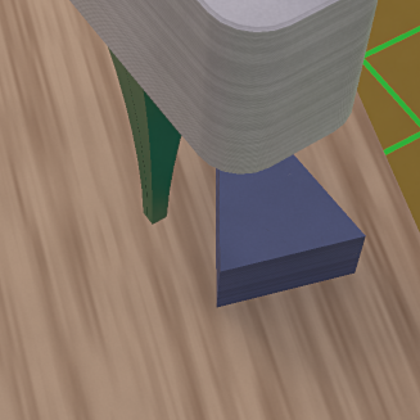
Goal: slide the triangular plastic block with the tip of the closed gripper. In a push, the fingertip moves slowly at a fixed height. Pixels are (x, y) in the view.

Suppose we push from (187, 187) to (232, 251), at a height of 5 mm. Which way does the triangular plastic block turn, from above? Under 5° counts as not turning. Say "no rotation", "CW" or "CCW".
CCW

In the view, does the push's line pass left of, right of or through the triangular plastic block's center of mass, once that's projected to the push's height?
Left of it

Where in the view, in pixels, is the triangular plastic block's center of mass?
(263, 207)
